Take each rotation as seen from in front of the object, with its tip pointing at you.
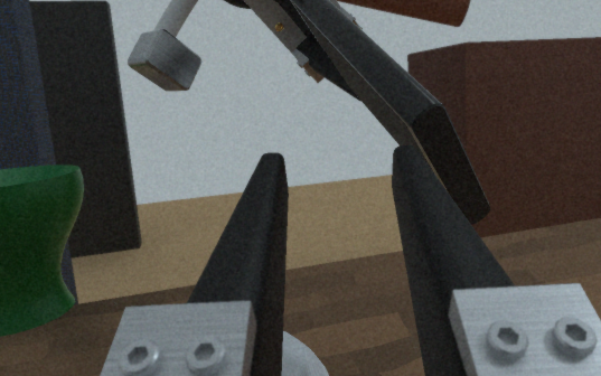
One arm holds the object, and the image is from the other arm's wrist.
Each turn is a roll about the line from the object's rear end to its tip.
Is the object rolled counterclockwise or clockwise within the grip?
Clockwise
